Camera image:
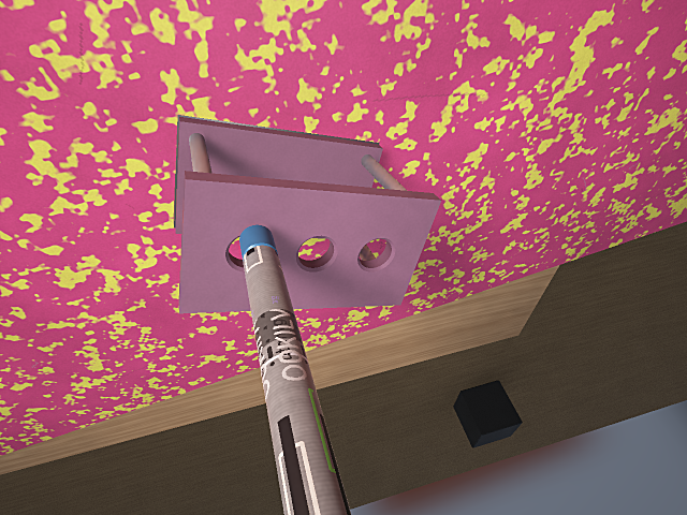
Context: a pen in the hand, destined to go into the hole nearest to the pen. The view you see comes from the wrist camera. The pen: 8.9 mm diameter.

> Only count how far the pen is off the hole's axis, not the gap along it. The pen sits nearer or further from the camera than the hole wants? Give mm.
Nearer, 5.4 mm.

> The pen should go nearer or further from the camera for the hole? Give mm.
Further, 5.4 mm.

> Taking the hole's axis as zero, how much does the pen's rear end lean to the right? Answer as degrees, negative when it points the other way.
-3
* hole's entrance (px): [249, 253]
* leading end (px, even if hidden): [255, 237]
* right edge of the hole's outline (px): [268, 247]
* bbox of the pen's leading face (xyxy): [242, 226, 268, 247]
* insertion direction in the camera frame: [-0.33, -0.55, 0.76]
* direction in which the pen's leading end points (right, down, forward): [-0.28, -0.57, 0.77]
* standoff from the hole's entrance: 1.4 mm
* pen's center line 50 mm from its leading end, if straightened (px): [302, 382]
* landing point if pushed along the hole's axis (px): [255, 234]
